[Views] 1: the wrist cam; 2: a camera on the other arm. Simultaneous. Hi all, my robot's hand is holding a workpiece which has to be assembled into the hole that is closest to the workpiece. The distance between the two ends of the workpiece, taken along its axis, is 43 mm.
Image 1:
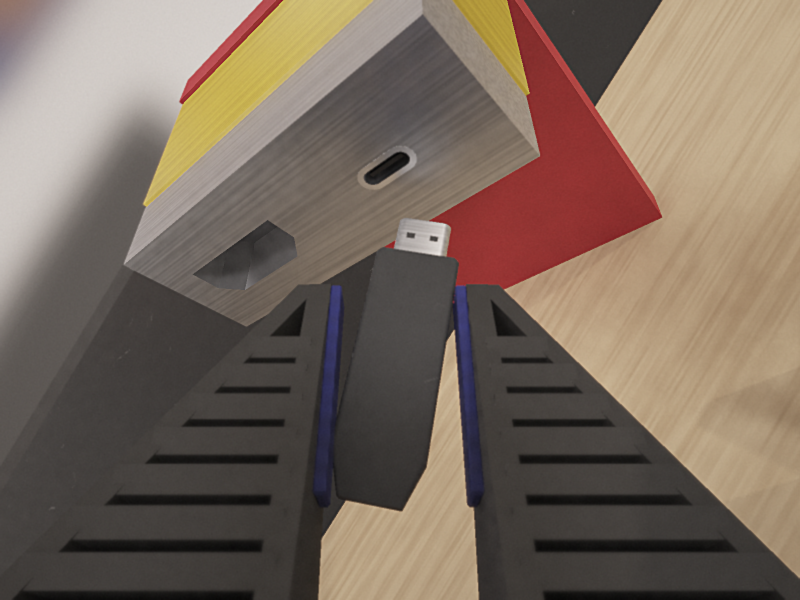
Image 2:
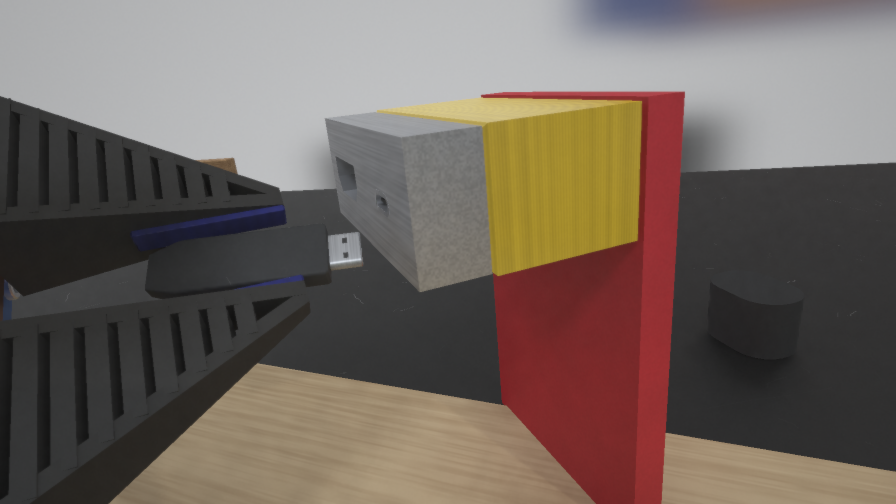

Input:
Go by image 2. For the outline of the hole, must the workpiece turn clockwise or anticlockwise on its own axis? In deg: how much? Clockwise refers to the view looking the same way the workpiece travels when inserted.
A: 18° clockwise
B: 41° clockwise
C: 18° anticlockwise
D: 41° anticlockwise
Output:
D
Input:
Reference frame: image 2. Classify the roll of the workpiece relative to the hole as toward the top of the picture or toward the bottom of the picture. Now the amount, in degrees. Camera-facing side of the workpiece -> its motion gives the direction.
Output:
down, 41°
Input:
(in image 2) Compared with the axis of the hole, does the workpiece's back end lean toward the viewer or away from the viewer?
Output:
away
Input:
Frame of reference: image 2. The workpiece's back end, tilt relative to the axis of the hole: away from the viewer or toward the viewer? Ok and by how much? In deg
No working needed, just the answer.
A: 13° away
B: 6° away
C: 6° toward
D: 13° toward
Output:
A
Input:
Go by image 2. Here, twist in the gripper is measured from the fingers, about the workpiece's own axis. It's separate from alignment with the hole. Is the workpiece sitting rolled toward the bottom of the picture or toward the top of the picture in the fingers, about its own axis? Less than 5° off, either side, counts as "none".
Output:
none
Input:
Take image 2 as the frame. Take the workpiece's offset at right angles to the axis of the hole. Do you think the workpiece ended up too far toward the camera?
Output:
No
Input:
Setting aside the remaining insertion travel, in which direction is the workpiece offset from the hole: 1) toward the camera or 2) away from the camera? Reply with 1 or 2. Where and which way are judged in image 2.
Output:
2
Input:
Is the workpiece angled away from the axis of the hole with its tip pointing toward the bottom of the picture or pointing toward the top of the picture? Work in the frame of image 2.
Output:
down
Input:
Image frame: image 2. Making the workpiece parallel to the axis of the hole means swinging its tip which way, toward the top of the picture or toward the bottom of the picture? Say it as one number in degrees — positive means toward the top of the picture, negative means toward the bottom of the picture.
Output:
4
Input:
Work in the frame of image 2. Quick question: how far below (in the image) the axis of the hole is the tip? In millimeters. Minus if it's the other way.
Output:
8.8
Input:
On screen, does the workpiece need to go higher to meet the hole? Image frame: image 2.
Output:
Yes
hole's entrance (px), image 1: [386, 168]
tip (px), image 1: [425, 224]
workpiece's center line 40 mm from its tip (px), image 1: [374, 480]
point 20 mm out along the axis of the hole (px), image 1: [384, 267]
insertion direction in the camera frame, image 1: [0.00, -0.80, 0.60]
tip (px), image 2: [361, 248]
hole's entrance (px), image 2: [381, 202]
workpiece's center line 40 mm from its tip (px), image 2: [165, 274]
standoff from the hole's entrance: 5.9 mm
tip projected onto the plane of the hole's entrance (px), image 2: [387, 243]
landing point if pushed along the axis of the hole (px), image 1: [424, 198]
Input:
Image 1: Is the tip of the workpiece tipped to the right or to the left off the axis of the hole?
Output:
right
